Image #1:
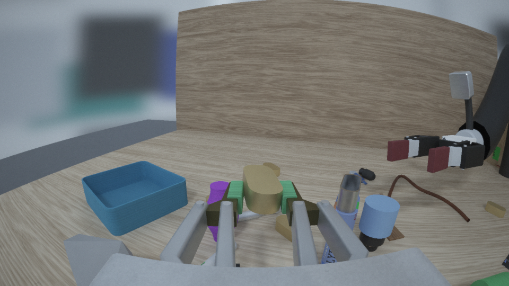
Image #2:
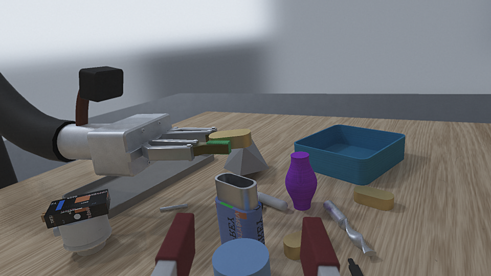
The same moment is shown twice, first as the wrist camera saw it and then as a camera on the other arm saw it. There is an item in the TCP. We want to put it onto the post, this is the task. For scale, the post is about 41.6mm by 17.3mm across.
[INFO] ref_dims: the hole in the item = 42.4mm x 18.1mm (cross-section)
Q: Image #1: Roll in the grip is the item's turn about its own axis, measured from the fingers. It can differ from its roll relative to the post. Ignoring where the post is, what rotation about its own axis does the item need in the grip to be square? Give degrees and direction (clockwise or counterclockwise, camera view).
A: 9° clockwise
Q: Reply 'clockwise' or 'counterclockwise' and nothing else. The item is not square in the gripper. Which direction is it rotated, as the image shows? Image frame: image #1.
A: counterclockwise
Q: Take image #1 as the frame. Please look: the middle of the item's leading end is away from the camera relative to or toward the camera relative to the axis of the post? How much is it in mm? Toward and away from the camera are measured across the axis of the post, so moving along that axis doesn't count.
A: Toward, 50.2 mm
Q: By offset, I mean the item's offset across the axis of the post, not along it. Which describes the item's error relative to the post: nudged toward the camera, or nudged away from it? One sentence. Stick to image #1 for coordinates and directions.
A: It's nudged toward the camera.
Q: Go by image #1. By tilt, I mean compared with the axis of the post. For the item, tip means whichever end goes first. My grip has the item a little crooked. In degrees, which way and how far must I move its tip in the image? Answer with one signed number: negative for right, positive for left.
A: -4°
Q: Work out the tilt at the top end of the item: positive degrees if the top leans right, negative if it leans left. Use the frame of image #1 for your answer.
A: +4°
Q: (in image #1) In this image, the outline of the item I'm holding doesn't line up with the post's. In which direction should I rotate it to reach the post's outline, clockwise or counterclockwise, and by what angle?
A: Clockwise, 38°.
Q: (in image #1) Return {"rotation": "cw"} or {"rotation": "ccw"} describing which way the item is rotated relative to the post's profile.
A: {"rotation": "ccw"}
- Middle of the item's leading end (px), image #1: x=259, y=196
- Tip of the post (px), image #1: x=351, y=182
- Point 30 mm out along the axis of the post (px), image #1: x=356, y=148
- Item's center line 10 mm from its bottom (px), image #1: x=261, y=183
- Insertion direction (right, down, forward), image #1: [-0.03, 0.97, 0.24]
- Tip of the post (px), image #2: x=234, y=180
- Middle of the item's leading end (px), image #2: x=231, y=145
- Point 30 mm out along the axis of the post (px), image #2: x=230, y=146
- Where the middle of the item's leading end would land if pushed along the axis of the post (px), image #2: x=231, y=147
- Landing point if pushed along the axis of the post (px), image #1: x=259, y=198
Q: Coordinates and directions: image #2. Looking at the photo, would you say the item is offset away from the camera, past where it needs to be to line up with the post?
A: Yes
